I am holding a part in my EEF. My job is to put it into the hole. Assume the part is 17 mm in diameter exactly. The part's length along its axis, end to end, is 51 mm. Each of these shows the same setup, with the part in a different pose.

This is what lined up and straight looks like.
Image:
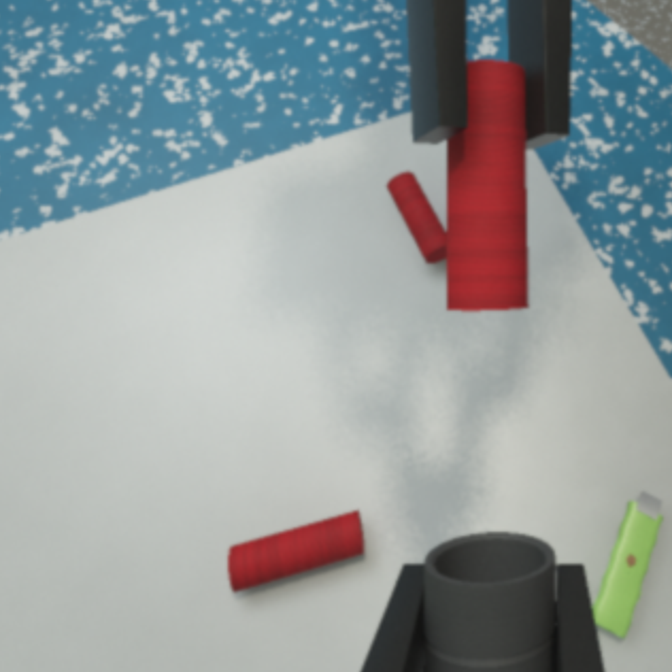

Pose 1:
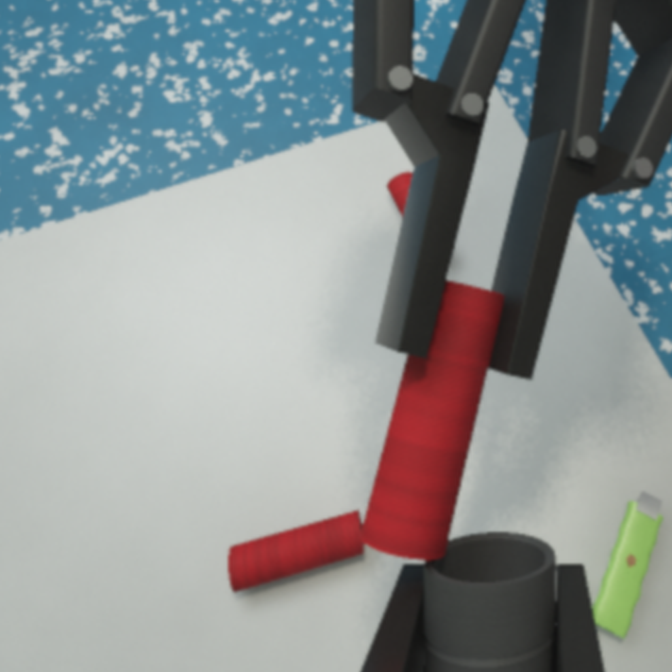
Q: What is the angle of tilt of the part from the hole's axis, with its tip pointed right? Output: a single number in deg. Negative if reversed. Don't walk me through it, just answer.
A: -14
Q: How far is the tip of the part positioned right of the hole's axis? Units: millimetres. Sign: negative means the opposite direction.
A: -17
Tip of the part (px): [403, 543]

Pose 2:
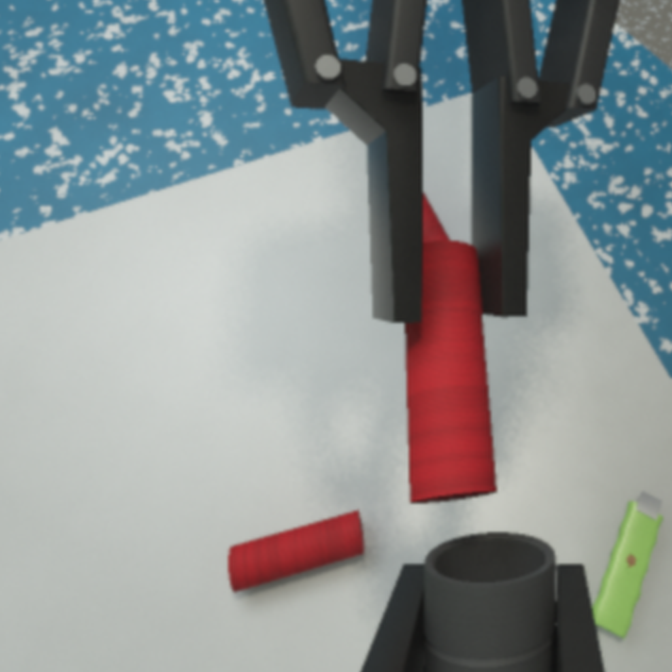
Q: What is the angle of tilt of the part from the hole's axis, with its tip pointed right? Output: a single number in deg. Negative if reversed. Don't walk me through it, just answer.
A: 4
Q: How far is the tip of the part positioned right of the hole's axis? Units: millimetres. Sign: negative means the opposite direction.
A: -7
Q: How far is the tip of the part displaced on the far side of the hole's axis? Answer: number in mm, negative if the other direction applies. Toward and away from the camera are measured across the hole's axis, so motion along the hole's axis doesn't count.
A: -3
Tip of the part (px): [453, 497]

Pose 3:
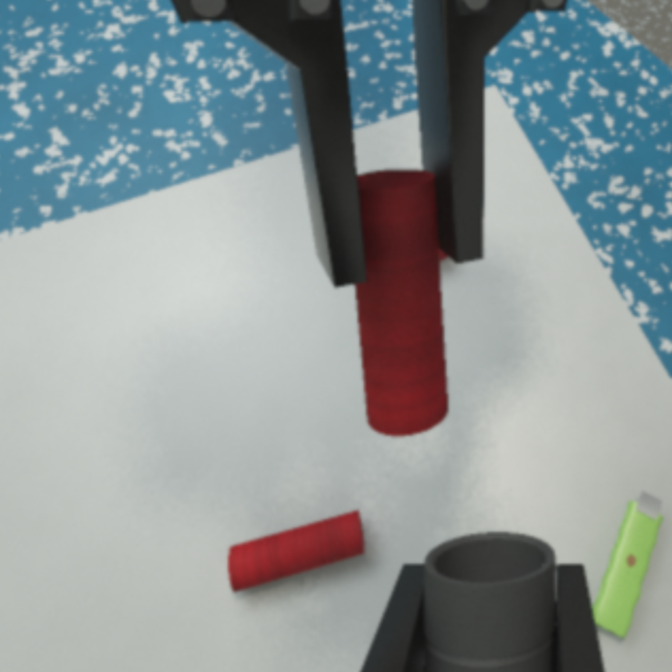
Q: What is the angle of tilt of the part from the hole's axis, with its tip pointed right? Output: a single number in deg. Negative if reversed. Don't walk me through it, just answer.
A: 3
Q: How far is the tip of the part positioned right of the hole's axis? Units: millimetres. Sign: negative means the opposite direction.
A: -16
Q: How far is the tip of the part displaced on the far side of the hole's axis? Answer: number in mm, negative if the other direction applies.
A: 8
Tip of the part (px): [408, 412]

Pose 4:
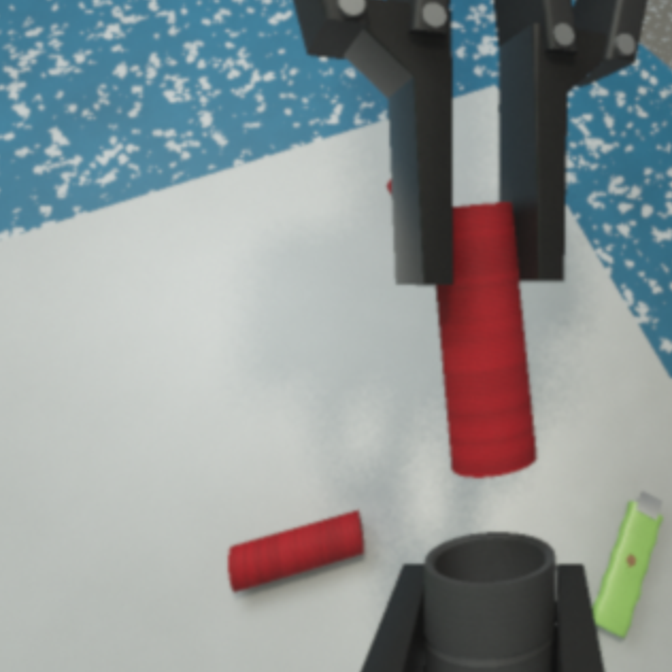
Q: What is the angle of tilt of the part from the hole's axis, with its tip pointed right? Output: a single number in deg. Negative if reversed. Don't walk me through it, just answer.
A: 5
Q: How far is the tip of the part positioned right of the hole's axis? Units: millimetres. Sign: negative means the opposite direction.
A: 1
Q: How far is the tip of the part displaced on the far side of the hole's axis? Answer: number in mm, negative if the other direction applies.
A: -2
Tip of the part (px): [494, 462]

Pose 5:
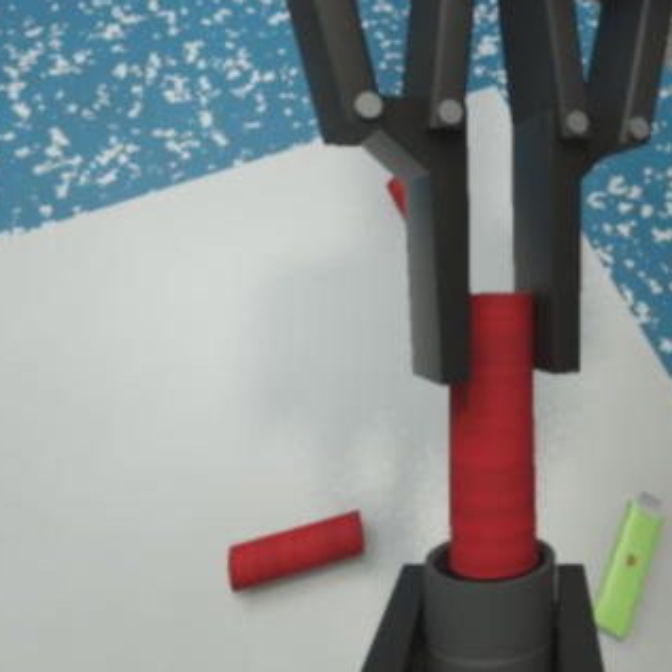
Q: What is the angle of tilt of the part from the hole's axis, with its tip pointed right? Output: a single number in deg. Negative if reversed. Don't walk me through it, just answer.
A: 0
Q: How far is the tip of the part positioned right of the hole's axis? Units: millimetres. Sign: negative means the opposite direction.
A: 1
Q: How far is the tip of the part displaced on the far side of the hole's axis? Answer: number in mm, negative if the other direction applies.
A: -2
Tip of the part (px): [493, 559]

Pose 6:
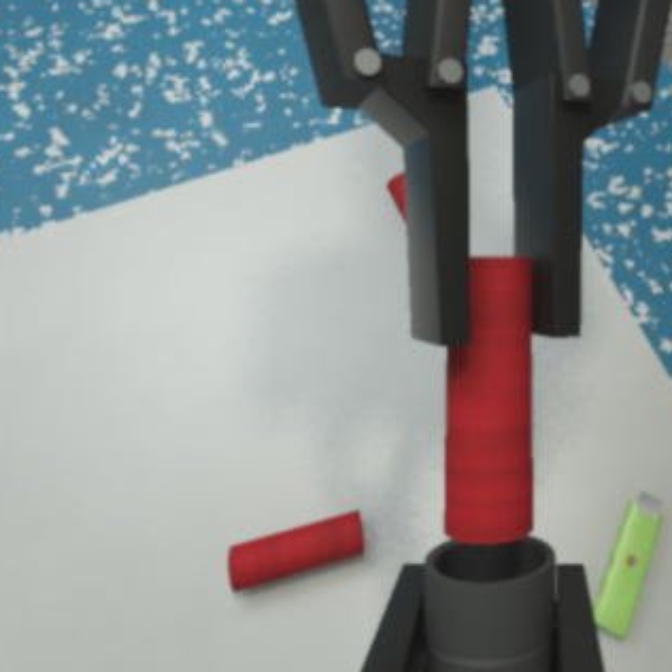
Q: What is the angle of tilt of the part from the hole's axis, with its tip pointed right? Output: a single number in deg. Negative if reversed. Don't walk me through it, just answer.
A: -1
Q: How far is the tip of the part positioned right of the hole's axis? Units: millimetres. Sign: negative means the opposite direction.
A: 0
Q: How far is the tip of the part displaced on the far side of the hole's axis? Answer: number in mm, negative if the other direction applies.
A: -6
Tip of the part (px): [489, 528]

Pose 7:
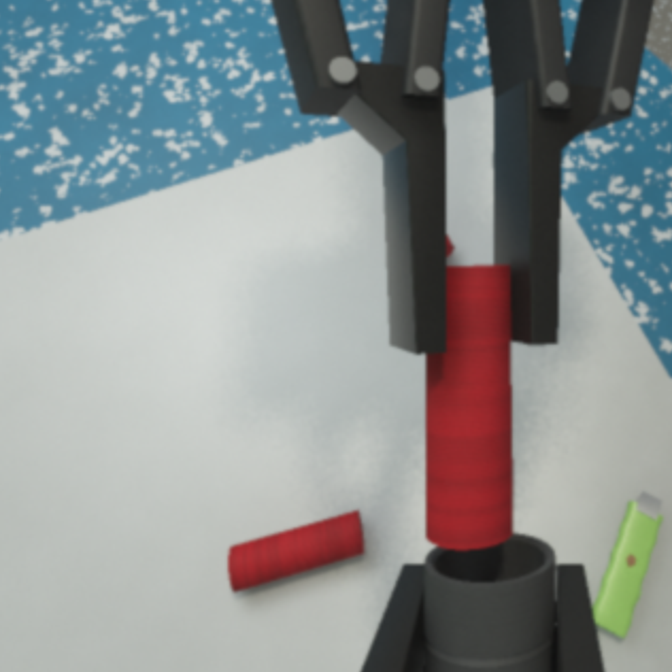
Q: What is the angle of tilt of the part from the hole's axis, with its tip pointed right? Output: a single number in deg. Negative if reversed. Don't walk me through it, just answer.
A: 0
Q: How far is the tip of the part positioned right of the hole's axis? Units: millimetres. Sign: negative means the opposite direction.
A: -4
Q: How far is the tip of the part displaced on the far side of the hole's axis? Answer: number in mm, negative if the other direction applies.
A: -4
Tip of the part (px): [469, 531]
